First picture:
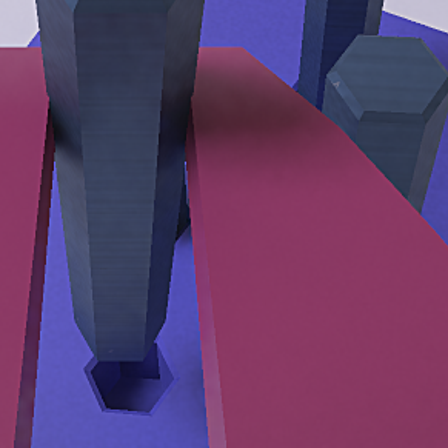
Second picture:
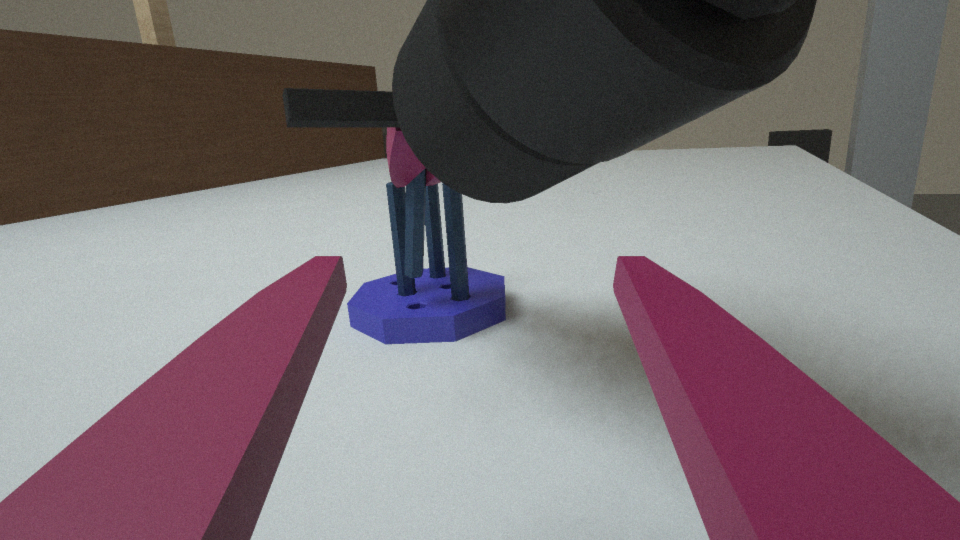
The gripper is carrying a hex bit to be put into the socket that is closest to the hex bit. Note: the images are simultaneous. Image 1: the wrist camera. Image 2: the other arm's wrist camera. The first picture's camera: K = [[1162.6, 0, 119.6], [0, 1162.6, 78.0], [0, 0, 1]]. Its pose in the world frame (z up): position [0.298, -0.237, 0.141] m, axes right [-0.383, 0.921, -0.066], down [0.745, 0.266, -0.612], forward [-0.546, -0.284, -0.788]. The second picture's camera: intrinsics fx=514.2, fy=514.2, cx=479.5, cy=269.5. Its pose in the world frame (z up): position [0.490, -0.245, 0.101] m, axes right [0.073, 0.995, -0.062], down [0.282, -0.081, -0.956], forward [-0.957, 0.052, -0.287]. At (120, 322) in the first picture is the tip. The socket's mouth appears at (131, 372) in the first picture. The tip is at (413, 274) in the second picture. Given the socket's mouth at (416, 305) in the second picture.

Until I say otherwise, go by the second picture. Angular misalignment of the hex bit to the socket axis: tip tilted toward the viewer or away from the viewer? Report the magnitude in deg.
away, 8 deg
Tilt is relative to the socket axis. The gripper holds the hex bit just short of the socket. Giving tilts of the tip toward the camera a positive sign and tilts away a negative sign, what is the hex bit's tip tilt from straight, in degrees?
-8°
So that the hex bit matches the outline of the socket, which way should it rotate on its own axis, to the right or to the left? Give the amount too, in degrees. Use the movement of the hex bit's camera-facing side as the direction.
left, 6 deg
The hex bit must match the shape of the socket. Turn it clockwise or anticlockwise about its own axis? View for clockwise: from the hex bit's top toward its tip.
clockwise
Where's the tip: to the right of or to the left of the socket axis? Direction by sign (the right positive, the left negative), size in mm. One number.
0.2
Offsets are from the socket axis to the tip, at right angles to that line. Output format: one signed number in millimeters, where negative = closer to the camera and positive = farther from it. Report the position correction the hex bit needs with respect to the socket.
1.6
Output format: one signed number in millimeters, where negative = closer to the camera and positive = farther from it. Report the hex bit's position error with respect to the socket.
-1.6
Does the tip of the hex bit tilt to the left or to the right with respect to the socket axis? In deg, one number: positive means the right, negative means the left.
-7
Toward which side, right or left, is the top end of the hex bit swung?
right
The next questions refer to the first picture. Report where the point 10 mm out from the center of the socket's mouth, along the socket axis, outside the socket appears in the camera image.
(126, 335)
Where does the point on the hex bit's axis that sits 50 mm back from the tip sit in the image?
(120, 110)
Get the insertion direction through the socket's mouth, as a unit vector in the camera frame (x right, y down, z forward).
[0.07, 0.61, 0.79]
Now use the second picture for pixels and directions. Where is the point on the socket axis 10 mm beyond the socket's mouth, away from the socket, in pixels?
(414, 286)
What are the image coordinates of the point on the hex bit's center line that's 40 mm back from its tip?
(415, 194)
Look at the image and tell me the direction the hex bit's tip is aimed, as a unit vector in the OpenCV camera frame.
[-0.07, 0.91, 0.40]
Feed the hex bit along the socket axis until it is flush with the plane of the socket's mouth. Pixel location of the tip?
(417, 306)
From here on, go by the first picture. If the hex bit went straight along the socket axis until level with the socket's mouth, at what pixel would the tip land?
(129, 385)
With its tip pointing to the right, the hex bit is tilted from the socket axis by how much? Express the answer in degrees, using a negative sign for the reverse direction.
-2
